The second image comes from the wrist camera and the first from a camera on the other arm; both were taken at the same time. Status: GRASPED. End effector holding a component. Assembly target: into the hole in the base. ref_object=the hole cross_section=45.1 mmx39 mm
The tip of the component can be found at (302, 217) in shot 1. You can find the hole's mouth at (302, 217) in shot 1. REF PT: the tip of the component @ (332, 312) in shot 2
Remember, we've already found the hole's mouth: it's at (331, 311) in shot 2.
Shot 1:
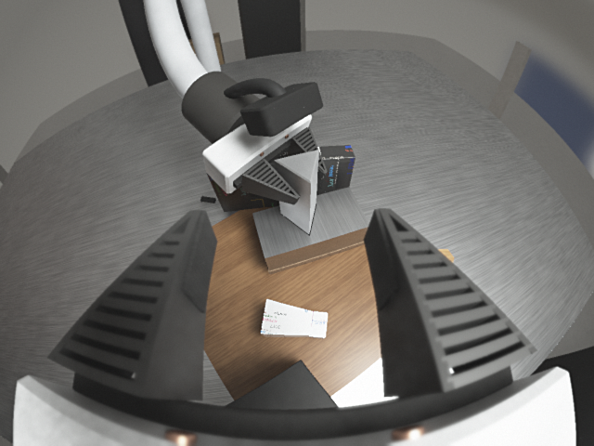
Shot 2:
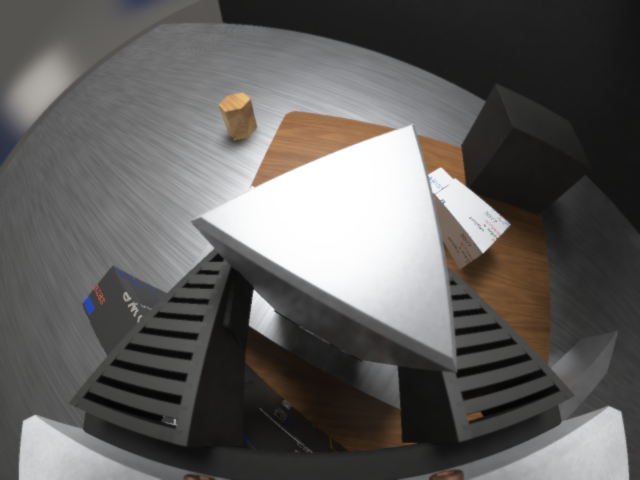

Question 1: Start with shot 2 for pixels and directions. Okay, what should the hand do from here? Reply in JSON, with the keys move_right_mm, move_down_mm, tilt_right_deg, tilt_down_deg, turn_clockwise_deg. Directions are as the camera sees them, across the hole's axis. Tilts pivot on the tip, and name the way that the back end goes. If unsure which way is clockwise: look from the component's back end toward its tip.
{"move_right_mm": -0.3, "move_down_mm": -0.2, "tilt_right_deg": 0, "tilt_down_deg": 0, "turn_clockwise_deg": 0}
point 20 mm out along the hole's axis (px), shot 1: (302, 207)
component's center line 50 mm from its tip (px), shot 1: (301, 188)
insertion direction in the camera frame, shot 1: [0.03, 0.53, 0.85]
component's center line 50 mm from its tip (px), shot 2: (340, 283)
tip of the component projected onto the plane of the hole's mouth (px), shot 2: (332, 312)
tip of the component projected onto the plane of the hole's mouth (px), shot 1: (302, 217)
